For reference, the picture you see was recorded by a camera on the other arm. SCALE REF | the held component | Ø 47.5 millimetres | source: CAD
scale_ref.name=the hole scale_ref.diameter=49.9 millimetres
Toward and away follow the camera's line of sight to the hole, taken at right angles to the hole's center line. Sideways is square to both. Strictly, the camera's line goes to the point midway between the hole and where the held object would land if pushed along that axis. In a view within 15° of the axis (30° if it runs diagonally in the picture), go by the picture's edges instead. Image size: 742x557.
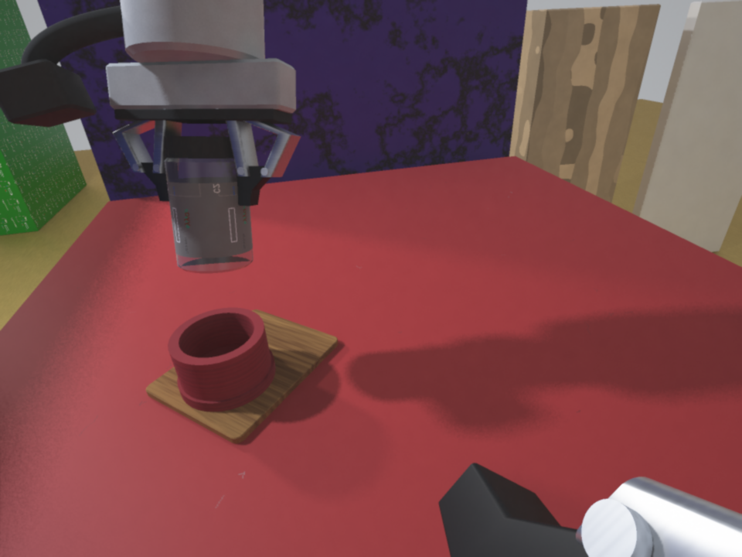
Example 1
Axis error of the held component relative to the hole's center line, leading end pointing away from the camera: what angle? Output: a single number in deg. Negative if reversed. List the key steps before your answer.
If it were straight, the held component would be seen about 64° from end-on
It's seen about 75° from end-on
Its rear end leans 75 - 64 = 11° further from the camera, so its leading end points nearer to the camera
Final answer: -11
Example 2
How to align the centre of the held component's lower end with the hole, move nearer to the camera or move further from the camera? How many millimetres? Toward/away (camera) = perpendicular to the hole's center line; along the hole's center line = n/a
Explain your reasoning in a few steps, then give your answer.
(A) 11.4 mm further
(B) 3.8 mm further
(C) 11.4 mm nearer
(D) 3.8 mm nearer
Leading end at (216,264), hole at (217,333)
Gap along the axis ≈ 45.9 mm
Pushed straight in, it lands at (230,320)
Its miss has a component of 9.0 px further from the camera
Scale that way ≈ 0.79 px/mm
Offset = 9.0 / 0.79 = 11.4 mm
Final answer: C
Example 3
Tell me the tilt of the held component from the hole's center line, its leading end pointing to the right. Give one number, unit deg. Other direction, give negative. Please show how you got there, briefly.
Leading end at (216,264)
50 mm back along its center line: (209,186)
If it were straight, that would be at (198,191)
The difference has a component of 12.2 px to the right
At about 1.72 px/mm, that's 12.2 / 1.72 = 7.1 mm
Its rear end leans asin(7.1 / 50) = 8° that way, so its leading end points to the left
Final answer: -8
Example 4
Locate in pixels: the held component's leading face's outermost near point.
(220,272)
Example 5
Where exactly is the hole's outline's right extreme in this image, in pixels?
(253,323)
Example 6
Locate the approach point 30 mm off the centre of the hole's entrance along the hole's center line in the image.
(206,296)
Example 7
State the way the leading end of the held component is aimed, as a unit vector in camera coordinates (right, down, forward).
[-0.01, 0.96, 0.29]
